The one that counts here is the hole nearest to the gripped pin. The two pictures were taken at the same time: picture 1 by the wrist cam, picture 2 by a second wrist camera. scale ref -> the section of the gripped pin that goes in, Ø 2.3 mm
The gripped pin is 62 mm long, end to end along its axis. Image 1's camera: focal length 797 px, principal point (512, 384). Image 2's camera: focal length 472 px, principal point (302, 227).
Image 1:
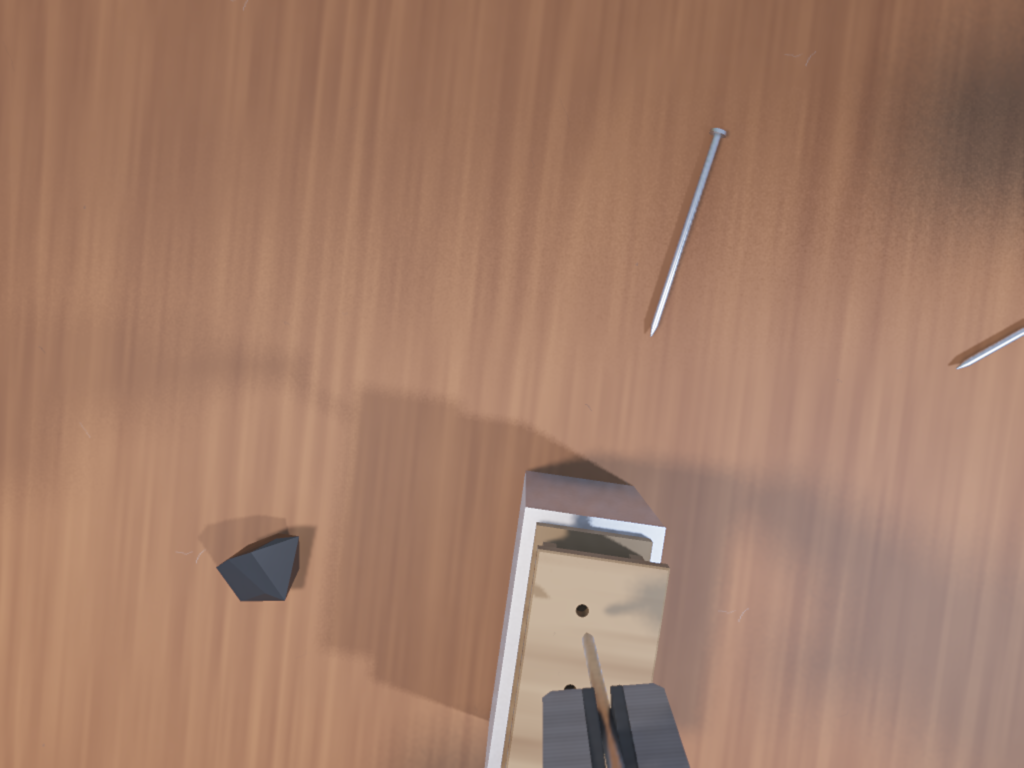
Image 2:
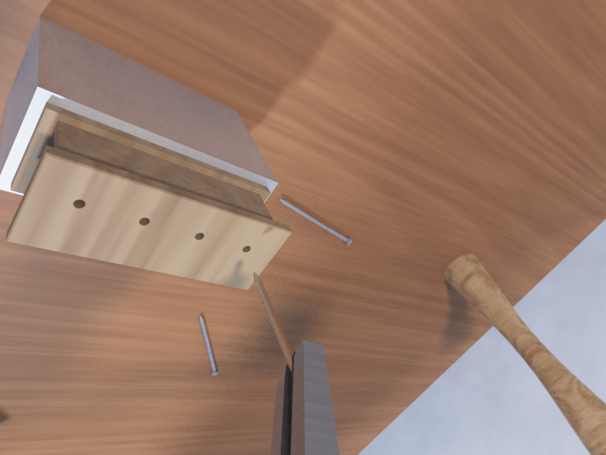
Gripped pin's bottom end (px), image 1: (586, 633)
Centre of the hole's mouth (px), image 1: (582, 610)
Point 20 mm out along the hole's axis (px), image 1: (590, 648)
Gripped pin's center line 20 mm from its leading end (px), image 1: (596, 677)
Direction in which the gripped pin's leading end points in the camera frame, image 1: [0.01, -0.05, 1.00]
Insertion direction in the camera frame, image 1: [0.02, -0.05, 1.00]
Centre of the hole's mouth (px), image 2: (246, 249)
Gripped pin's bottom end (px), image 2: (253, 271)
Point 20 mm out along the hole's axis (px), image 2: (267, 296)
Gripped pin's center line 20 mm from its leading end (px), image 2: (276, 324)
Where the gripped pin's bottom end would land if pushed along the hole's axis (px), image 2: (244, 249)
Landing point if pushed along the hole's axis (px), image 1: (582, 615)
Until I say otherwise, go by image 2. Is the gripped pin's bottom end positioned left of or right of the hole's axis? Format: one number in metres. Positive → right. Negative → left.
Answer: -0.0007
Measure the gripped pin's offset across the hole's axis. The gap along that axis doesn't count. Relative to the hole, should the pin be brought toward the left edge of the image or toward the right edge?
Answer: It should be brought toward the right edge.
